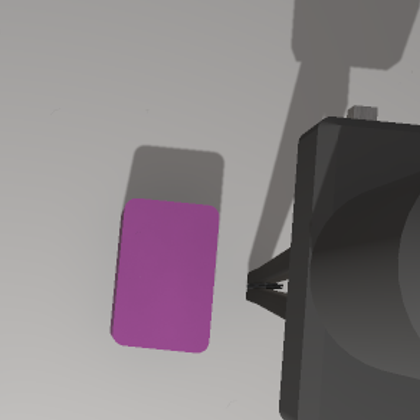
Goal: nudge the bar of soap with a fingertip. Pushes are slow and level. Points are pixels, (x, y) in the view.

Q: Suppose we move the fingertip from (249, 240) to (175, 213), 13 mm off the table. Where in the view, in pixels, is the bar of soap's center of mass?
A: (162, 275)

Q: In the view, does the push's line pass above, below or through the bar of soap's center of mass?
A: Above it

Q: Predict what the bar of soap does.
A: It slides, and turns counterclockwise by about 25° (seen from above).
